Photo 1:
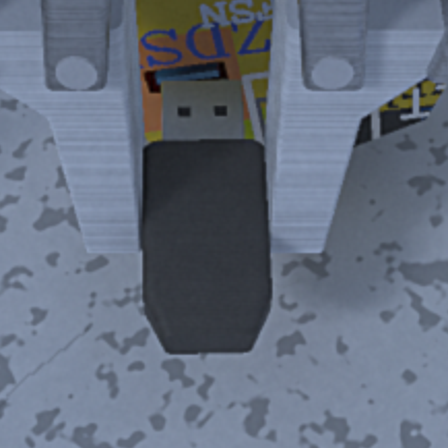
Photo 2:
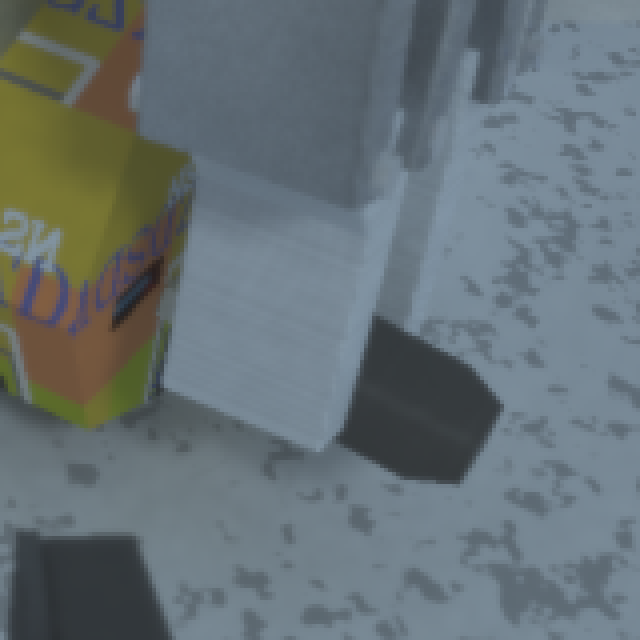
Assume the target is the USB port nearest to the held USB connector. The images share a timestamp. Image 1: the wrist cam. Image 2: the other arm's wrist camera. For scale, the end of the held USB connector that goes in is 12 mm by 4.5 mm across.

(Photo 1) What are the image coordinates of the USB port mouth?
(186, 77)
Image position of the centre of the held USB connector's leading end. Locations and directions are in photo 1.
(201, 88)
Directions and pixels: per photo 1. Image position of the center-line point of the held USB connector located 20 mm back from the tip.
(204, 204)
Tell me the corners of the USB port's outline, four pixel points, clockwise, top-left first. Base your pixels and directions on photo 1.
(141, 71), (224, 60), (229, 83), (149, 94)
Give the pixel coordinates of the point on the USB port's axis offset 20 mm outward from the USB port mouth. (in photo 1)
(186, 184)
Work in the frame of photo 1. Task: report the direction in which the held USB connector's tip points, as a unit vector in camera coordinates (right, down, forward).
[-0.02, -0.92, 0.39]
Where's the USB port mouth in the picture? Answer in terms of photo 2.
(137, 292)
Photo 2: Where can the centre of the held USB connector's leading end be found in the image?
(179, 283)
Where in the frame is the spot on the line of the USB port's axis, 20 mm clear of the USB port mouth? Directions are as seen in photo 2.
(283, 358)
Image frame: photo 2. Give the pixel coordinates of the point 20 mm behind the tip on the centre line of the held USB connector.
(323, 359)
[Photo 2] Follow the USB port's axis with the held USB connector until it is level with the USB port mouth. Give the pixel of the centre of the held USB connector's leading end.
(150, 270)
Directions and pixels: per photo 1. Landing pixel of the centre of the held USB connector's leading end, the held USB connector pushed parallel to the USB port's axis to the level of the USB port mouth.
(201, 67)
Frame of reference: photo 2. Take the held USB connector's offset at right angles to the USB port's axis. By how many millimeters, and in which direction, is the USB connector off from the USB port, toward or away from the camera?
1 mm away from the camera
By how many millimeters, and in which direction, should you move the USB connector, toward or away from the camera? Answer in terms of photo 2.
1 mm toward the camera
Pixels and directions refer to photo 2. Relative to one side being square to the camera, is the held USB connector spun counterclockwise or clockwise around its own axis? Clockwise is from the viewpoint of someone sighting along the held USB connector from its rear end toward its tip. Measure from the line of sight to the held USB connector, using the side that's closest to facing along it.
counterclockwise
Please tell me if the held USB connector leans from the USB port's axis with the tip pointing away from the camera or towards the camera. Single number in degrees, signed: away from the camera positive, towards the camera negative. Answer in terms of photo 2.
-3
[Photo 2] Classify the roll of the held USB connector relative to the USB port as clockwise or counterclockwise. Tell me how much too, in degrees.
10° clockwise
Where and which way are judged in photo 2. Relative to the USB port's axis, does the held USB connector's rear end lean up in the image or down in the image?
down
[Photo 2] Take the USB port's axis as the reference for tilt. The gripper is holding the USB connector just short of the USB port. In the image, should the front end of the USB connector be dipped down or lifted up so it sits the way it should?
down
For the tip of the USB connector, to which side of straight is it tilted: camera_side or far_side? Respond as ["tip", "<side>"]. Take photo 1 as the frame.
["tip", "camera_side"]
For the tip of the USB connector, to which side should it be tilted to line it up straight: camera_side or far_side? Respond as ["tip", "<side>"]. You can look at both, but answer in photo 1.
["tip", "far_side"]
